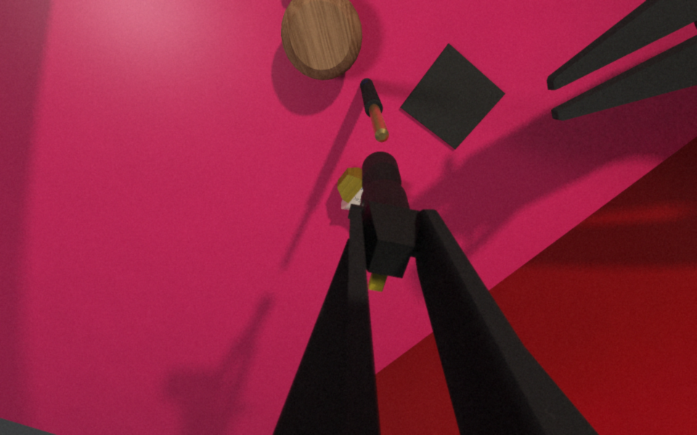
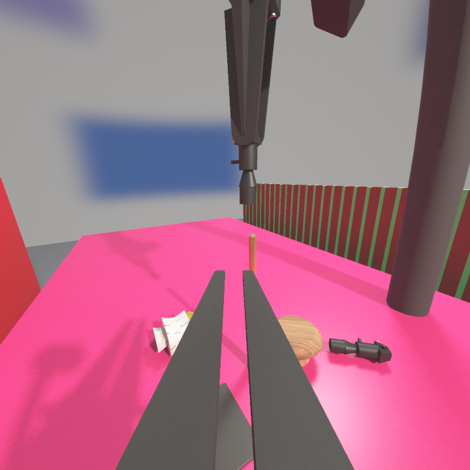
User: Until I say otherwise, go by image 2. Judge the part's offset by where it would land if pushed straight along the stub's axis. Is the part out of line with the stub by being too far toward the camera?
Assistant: No
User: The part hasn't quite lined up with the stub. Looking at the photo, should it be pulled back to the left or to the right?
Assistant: It should be pulled back to the right.
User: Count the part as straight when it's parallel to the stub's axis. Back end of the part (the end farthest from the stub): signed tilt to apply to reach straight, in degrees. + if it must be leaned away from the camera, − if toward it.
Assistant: -2°
